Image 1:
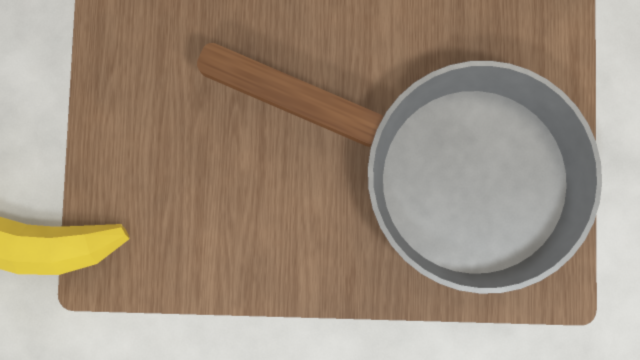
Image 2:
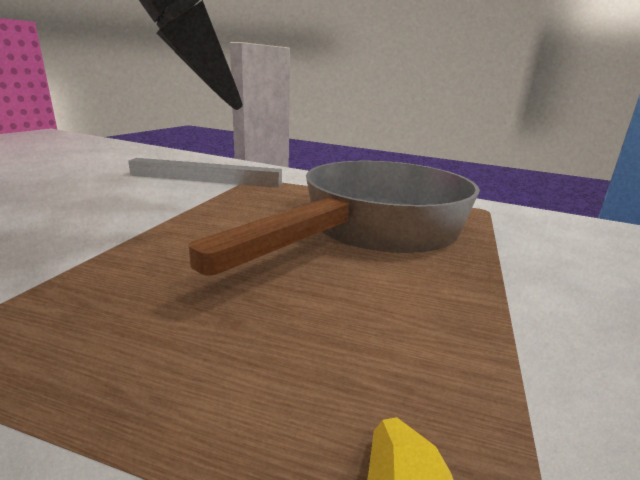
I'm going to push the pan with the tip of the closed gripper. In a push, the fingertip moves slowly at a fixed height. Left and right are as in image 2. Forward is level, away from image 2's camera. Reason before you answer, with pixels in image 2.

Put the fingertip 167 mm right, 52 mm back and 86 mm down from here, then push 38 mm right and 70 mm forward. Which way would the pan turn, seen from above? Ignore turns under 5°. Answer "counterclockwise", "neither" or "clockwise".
Center of mass: (381, 210)
Path: (447, 241) to (466, 212)
Looking along the push, its line passes 72 mm right of the center of mass.
Pushing on the right turns it counterclockwise.
Answer: counterclockwise
